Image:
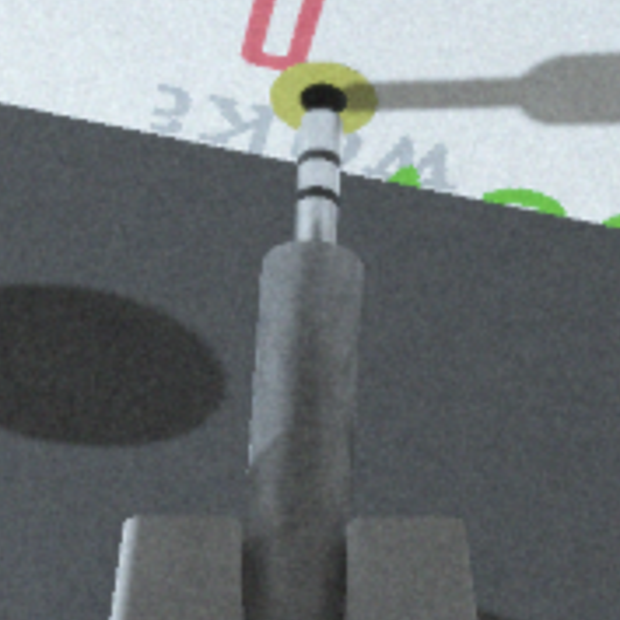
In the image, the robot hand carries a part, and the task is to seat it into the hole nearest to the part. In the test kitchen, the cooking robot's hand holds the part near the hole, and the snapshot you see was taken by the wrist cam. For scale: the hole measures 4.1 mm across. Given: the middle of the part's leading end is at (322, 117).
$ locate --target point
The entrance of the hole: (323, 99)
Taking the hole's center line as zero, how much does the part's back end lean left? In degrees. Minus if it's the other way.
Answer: -1

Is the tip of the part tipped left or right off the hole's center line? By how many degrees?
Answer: 1° left

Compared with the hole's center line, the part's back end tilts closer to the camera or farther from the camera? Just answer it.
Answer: farther

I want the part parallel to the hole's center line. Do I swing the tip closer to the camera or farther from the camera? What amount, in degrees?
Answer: 5° farther
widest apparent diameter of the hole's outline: 49 px
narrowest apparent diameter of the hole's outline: 34 px
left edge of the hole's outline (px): (298, 97)
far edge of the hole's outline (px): (321, 116)
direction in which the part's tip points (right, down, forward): [0.06, -0.95, 0.30]
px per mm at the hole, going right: 12.1
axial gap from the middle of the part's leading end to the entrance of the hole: 1.8 mm
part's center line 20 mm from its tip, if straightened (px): (303, 321)
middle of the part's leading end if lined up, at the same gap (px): (321, 117)
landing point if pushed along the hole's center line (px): (323, 99)
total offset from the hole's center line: 0.0 mm
